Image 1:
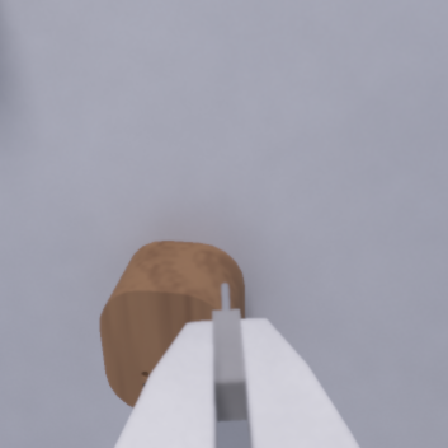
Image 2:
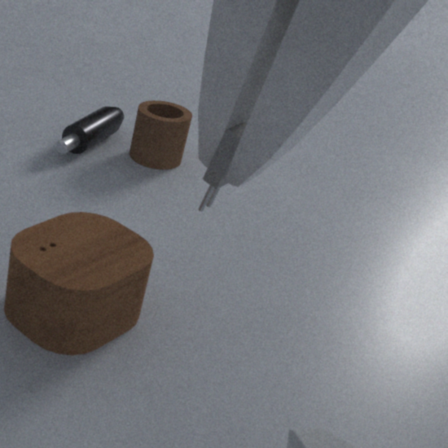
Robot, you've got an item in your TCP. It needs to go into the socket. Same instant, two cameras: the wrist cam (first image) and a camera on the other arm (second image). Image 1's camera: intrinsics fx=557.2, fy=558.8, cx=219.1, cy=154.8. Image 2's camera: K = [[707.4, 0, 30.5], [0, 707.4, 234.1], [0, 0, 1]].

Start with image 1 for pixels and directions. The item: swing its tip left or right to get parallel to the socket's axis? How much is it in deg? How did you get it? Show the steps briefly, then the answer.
Tip at [225, 294]
20 mm back along its center line: [229, 377]
If it were straight, that would be at [204, 375]
The difference has a component of 24.8 px right
At about 6.67 px/mm, that's 24.8 / 6.67 = 3.7 mm
Its rear end leans asin(3.7 / 20) = 11° that way, so its tip points left
So: right, 11 deg
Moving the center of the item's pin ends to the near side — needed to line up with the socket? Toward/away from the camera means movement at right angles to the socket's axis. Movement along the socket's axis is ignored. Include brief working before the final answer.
Image 1: tip at [225, 294], socket at [145, 380]
Image 2: tip at [204, 207], socket at [47, 246]
Let g be the gap along the axis, d the offset away from image 1's camera, and s the offset to the right in image 1
s ≈ 9.9 mm
In image 1 it looks -18.5 mm out along the axis: 0.74 g + 0.67 d - 0.03 s = -18.5
In image 2 it looks 15.7 mm out along the axis: 0.84 g - 0.27 d - 0.47 s = 15.7
Solving: g = 11.4 mm, d = -39.8 mm
So: no
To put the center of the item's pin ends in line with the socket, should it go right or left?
left
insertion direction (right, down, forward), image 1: [0.16, -0.38, 0.91]
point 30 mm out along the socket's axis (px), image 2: [62, 140]
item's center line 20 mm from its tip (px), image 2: [235, 145]
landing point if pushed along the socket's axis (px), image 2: [194, 244]
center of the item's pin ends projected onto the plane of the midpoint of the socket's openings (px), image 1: [234, 259]
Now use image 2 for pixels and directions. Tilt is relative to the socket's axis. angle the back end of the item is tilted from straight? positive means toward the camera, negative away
+7°
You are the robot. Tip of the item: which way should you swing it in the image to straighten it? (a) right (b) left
a
